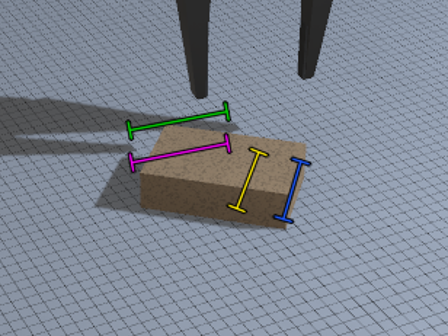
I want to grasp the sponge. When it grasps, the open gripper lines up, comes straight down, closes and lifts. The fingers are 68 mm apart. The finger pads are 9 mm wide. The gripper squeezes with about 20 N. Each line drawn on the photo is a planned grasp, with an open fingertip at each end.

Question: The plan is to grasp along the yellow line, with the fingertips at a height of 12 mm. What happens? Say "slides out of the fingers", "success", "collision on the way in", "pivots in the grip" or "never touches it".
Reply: success
